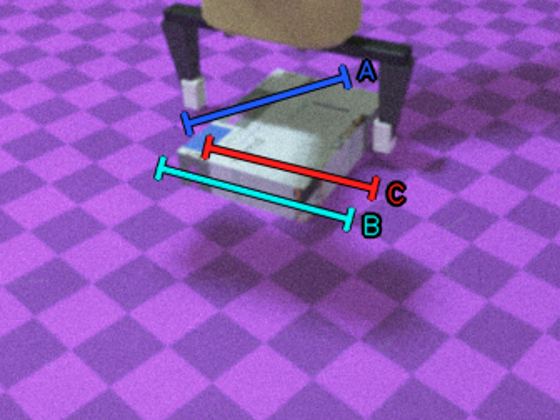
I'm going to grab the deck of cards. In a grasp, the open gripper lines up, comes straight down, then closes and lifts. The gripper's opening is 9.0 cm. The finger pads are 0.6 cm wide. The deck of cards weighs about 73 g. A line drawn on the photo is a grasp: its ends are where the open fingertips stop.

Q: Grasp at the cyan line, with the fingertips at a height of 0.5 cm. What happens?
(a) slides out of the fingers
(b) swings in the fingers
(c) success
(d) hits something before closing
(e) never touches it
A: c
